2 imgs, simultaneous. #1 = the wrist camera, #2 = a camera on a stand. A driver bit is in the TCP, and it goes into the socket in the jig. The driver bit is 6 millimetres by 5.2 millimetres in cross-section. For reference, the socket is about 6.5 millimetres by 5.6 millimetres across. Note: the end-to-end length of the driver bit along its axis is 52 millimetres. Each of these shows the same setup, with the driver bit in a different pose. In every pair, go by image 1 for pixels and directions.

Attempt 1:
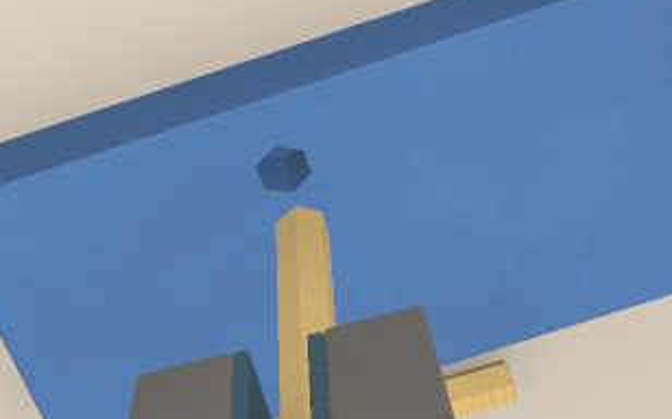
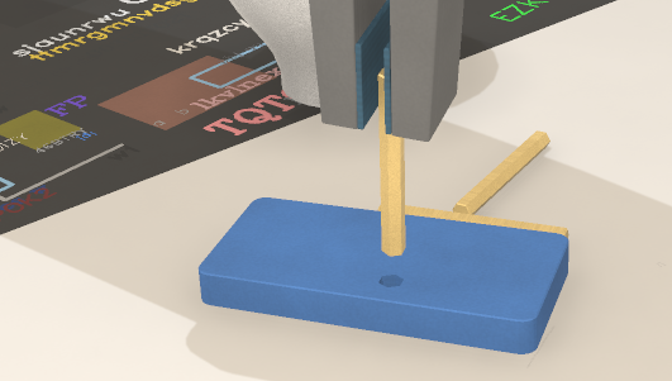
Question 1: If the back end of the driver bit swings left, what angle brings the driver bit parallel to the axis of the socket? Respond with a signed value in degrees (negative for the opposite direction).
-5
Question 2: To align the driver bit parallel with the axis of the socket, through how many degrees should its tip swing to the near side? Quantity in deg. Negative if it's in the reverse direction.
8
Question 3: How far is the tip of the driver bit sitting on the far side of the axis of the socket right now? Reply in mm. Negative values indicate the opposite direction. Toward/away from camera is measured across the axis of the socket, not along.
3.6
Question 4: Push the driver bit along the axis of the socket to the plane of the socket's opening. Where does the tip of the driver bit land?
(295, 194)

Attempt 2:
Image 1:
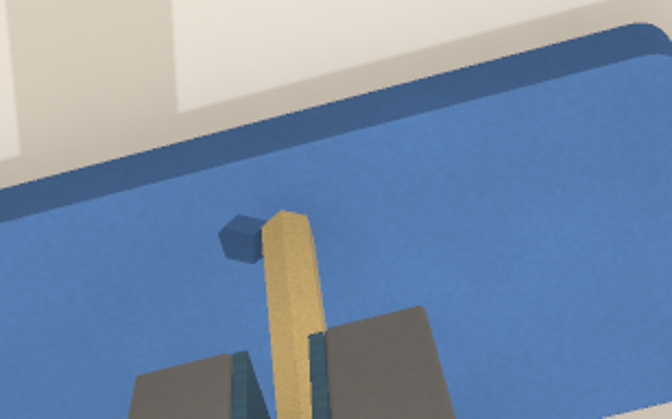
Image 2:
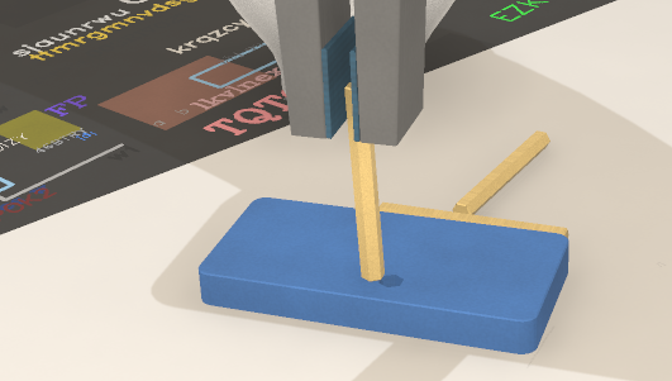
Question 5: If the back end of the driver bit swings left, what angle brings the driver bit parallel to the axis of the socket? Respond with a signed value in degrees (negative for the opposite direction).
2
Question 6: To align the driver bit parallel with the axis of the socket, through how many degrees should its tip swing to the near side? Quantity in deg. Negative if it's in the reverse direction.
1
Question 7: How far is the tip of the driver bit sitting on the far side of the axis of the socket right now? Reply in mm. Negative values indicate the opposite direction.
-1.1
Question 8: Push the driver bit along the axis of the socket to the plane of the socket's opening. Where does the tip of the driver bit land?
(287, 230)

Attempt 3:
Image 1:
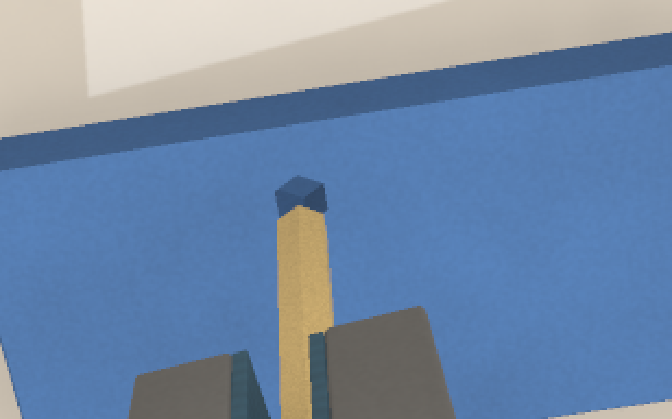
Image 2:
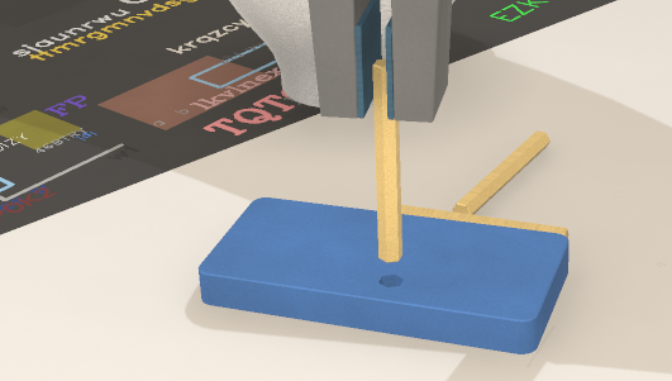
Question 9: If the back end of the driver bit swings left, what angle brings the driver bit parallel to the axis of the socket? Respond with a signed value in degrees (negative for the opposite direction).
-1
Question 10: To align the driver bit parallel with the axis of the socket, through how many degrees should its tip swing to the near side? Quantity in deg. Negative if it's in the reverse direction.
0
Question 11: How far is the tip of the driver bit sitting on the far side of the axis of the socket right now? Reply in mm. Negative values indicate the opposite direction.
0.0
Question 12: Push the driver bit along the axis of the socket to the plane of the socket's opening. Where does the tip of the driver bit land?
(300, 200)

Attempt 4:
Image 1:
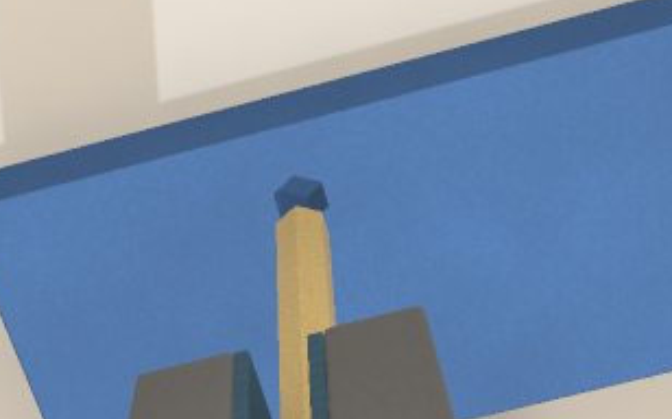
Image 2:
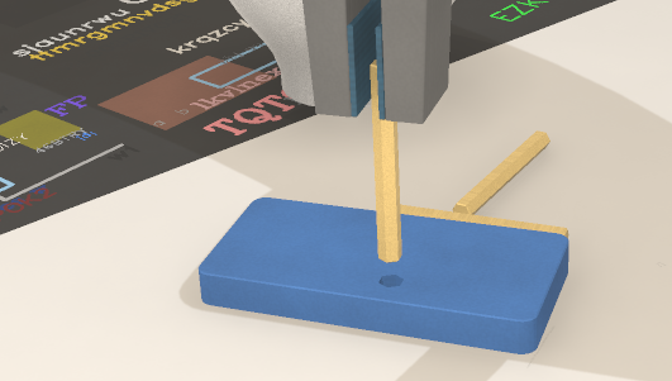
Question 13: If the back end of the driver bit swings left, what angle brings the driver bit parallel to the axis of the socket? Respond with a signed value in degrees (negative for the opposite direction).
0
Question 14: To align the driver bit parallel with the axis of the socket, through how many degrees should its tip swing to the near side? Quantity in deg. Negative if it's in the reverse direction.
0
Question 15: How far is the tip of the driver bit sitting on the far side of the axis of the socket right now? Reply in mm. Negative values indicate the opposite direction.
0.0
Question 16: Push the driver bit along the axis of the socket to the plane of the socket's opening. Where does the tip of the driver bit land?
(301, 200)

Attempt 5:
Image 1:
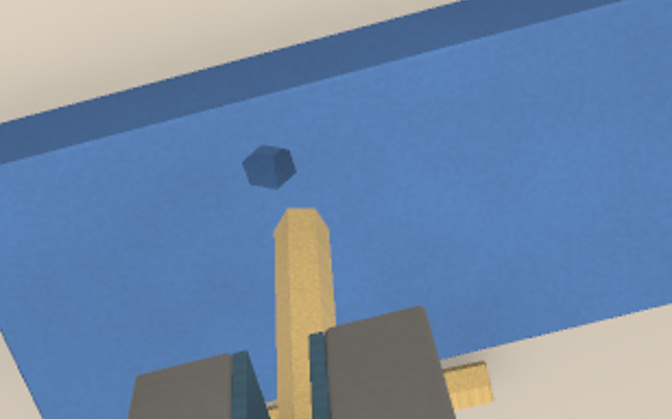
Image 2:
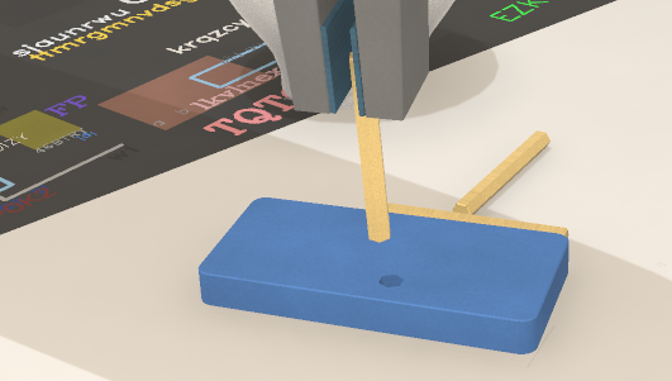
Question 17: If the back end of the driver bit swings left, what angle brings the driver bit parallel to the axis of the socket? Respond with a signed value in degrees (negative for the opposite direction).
-2
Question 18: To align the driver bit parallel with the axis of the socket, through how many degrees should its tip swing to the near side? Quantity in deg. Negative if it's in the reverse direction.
8
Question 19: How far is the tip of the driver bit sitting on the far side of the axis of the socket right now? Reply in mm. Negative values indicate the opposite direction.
0.4
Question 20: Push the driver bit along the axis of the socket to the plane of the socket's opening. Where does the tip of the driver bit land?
(295, 168)

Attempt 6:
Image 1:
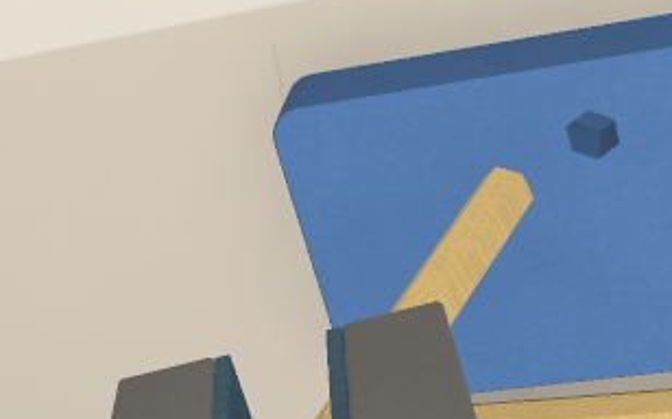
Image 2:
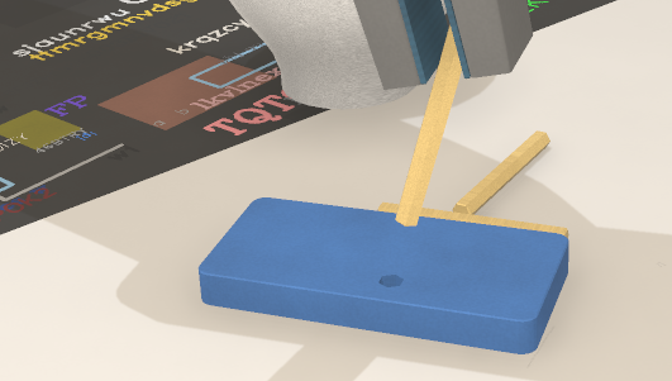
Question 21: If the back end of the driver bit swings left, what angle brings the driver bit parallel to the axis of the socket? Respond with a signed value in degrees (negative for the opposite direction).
-14
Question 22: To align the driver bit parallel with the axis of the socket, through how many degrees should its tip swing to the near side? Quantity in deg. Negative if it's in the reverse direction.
-6
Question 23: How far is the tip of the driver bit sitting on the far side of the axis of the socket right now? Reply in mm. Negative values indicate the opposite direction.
-3.6
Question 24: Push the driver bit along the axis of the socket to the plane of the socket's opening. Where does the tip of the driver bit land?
(527, 96)
